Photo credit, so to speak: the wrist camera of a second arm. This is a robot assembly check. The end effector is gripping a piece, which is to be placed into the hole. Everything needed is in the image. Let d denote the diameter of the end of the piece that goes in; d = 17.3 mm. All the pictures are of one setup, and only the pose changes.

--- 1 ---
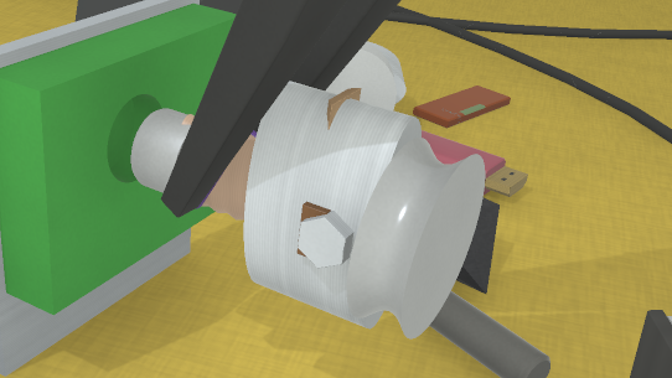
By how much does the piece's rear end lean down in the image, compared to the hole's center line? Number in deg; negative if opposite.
0.3
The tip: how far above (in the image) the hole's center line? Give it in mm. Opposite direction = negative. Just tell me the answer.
0
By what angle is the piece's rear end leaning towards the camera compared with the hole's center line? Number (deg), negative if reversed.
-0.2
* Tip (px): (155, 146)
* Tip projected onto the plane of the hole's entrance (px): (136, 140)
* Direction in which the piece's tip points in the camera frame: [-0.84, -0.35, 0.42]

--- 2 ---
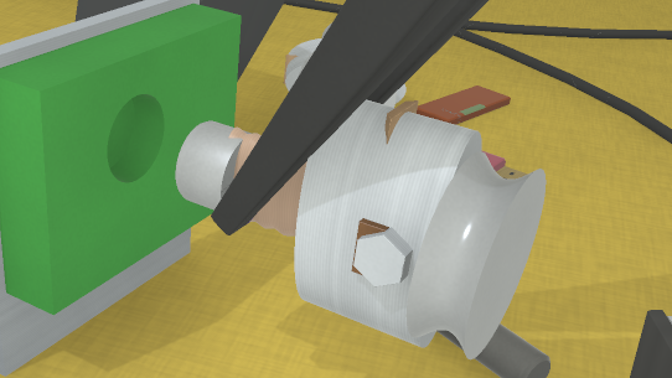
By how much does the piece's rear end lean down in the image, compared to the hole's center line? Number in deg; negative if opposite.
0.0
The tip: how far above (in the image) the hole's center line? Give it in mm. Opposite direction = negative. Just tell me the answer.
0
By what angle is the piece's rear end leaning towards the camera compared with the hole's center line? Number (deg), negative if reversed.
0.0
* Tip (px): (199, 160)
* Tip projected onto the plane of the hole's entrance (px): (136, 139)
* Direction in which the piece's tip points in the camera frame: [-0.84, -0.34, 0.43]

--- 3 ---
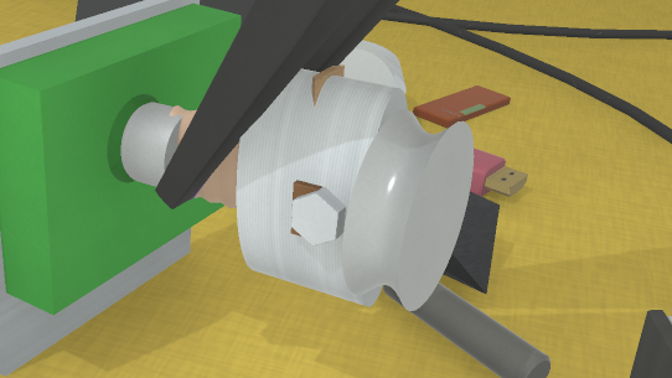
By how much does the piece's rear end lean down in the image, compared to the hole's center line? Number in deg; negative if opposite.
-3.6
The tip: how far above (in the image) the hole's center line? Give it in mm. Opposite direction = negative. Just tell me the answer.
0
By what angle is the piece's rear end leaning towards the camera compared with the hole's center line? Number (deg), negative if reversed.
0.2
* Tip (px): (144, 141)
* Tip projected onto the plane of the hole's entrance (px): (136, 139)
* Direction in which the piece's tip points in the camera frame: [-0.85, -0.28, 0.44]

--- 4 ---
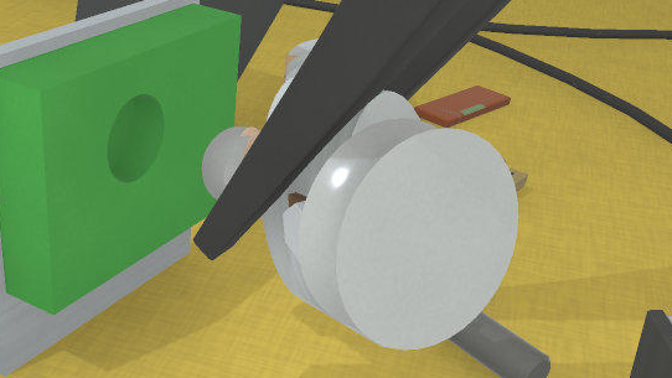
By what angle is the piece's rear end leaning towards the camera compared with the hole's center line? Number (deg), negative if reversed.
32.0
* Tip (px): (235, 165)
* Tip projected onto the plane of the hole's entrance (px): (164, 141)
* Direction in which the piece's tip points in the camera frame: [-0.47, -0.30, 0.83]

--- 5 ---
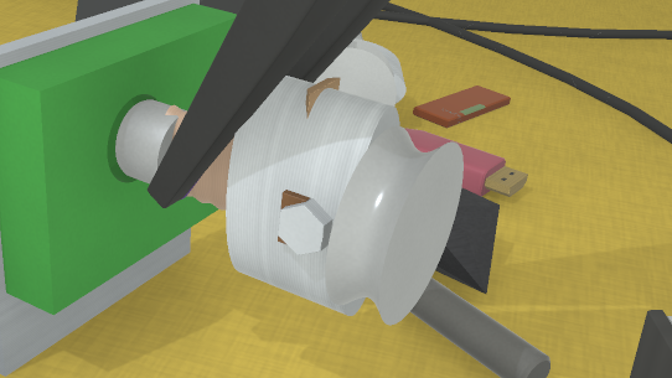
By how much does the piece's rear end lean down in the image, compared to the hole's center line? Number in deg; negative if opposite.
0.1
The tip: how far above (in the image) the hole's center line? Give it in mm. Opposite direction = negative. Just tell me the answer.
0
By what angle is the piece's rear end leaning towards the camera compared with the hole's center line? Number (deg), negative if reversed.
0.0
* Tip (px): (139, 137)
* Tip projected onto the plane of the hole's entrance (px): (139, 137)
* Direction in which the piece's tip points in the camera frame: [-0.84, -0.35, 0.43]

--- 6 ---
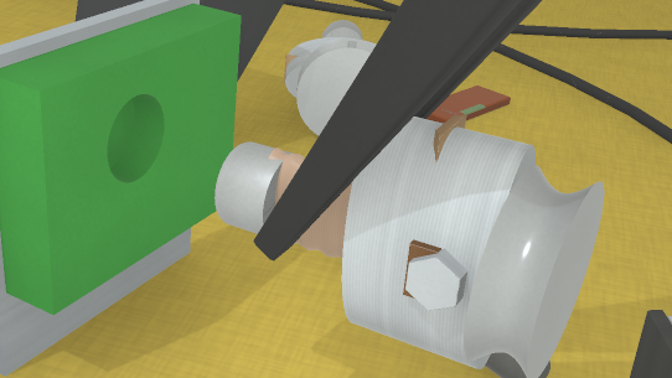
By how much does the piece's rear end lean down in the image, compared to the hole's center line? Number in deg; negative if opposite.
-1.8
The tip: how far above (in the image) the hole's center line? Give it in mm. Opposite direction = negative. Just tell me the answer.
-2
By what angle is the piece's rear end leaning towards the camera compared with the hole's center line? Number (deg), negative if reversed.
1.4
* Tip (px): (237, 182)
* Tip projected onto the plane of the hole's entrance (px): (131, 145)
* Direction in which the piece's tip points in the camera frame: [-0.84, -0.31, 0.45]

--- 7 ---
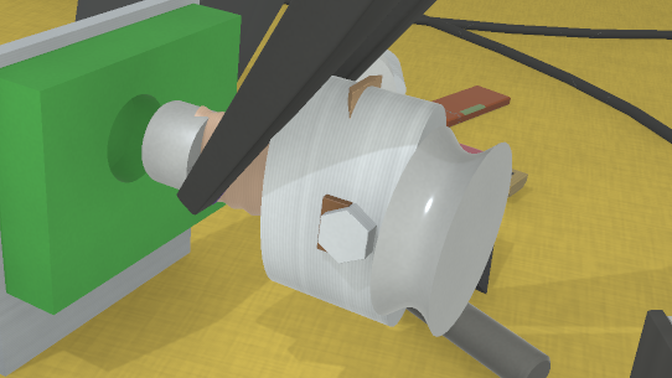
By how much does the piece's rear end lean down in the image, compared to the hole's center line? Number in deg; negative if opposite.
-0.4
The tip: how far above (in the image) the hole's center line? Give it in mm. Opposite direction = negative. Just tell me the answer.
2
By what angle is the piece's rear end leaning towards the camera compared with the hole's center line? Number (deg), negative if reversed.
0.0
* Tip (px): (166, 140)
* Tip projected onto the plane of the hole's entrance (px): (127, 127)
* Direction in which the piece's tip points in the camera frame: [-0.84, -0.34, 0.43]

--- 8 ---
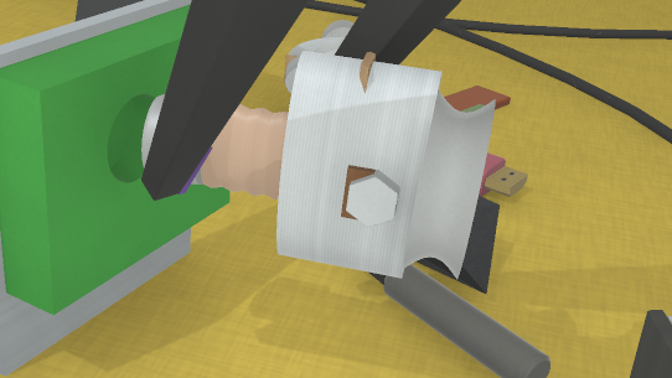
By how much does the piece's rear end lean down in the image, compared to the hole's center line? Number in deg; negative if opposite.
-8.5
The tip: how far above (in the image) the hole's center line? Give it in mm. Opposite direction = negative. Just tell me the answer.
2
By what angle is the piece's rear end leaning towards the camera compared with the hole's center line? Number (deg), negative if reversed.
-15.7
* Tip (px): (155, 134)
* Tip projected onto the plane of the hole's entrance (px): (133, 127)
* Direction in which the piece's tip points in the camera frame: [-0.96, -0.20, 0.18]
